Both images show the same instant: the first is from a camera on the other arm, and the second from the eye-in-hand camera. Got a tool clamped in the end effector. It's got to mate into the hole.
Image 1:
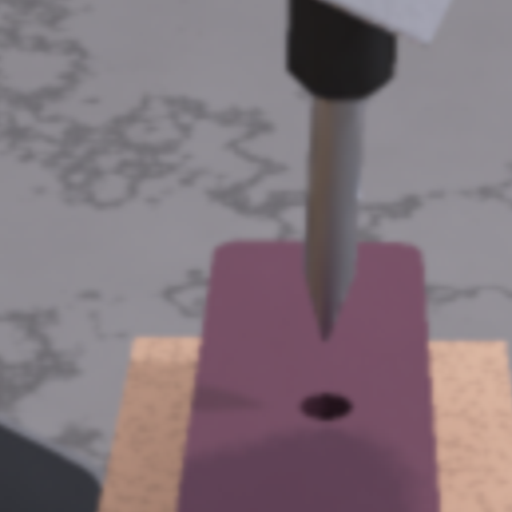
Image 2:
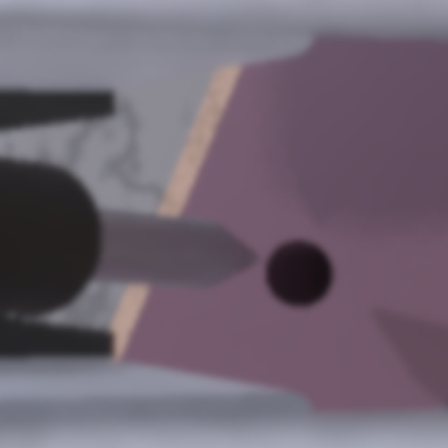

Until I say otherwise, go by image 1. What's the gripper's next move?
Tilt the tool's tail end 3° to the left and 2° away from the viewer, pivoting on its tip. Move the tool 0.0016 m away from the viewer. Then guide it straight in.
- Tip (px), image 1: (325, 339)
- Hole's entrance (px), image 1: (325, 406)
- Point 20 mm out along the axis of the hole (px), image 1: (326, 250)
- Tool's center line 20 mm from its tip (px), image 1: (334, 177)
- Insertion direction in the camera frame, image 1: [-0.02, 0.83, 0.56]
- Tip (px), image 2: (255, 259)
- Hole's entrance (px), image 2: (298, 273)
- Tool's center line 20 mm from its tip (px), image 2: (126, 247)
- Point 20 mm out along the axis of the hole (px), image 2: (187, 278)
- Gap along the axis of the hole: 0.0097 m
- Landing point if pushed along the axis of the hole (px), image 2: (306, 257)
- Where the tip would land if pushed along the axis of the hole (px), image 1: (325, 413)
